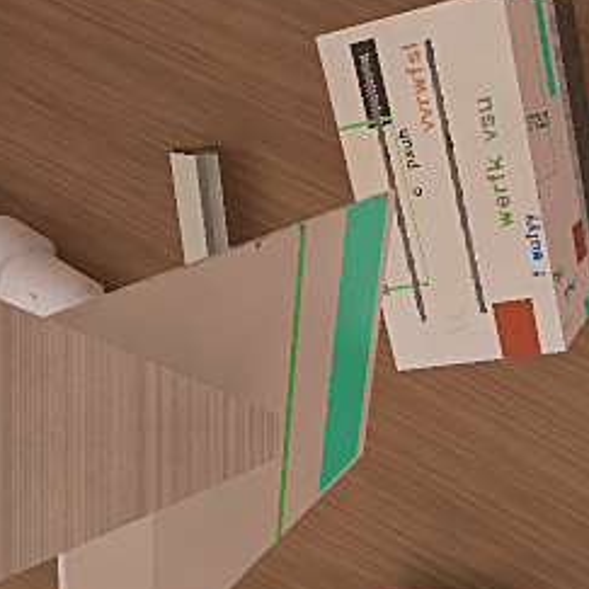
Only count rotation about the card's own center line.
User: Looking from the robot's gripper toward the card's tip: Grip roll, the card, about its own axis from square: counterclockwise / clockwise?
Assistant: clockwise

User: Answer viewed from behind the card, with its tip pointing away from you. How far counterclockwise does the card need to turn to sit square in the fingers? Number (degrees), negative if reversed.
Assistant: 17
